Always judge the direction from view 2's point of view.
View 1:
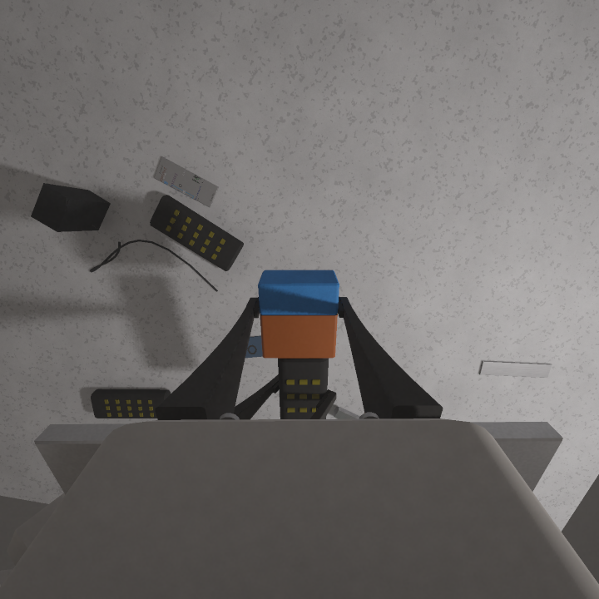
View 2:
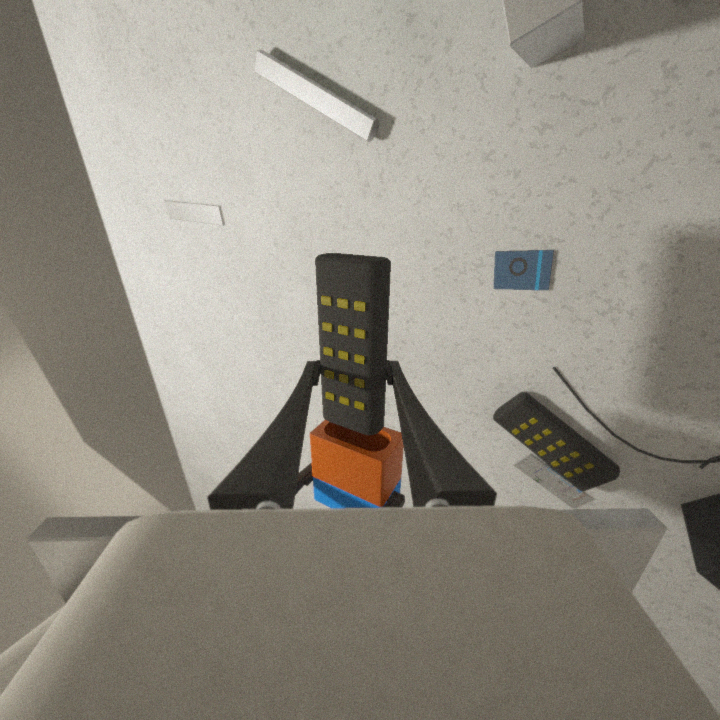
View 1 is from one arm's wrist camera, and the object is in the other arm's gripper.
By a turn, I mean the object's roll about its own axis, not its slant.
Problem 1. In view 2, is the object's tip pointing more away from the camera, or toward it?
Away
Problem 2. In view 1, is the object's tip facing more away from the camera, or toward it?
Toward
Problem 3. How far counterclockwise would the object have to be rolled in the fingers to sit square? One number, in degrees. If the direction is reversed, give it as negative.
31
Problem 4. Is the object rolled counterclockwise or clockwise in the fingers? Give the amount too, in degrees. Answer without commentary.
Clockwise, 31°
